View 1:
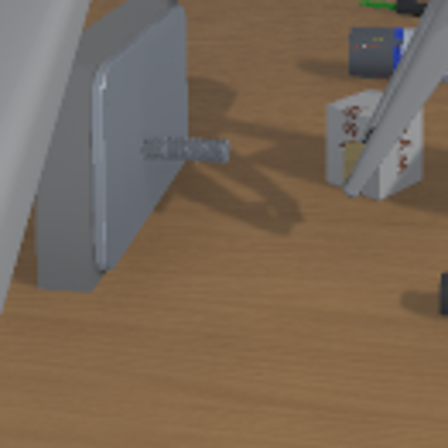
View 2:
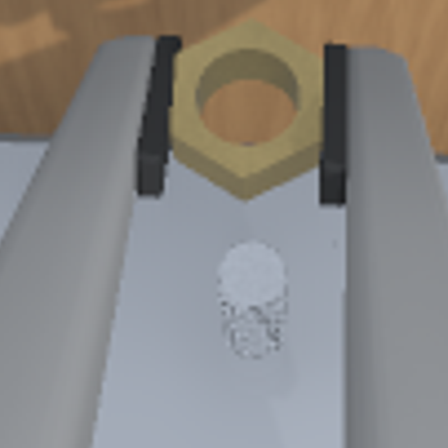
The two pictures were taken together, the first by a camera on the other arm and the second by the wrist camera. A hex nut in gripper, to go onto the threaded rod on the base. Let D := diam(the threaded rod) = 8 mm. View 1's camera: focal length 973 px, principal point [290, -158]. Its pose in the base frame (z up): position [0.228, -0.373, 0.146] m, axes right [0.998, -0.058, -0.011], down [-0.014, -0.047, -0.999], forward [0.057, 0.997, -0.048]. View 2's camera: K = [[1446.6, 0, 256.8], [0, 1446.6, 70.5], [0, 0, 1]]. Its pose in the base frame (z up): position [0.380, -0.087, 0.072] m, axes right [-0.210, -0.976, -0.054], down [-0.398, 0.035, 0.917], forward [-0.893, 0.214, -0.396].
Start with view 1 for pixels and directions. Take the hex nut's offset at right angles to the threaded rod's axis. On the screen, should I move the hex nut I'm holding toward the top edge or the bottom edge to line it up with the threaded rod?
top
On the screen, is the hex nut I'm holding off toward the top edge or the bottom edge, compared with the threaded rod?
bottom
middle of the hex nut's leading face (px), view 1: [345, 164]
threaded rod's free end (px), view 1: [227, 151]
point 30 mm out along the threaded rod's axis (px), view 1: [316, 154]
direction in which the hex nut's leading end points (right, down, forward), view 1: [-0.99, 0.00, 0.14]
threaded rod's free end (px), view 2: [251, 272]
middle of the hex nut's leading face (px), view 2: [249, 125]
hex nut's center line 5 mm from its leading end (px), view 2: [248, 104]
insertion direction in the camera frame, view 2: [0.01, 0.40, 0.92]
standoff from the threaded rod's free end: 39.5 mm
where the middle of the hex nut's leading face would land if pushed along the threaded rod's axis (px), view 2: [254, 250]
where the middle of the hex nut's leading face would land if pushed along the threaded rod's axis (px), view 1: [227, 159]
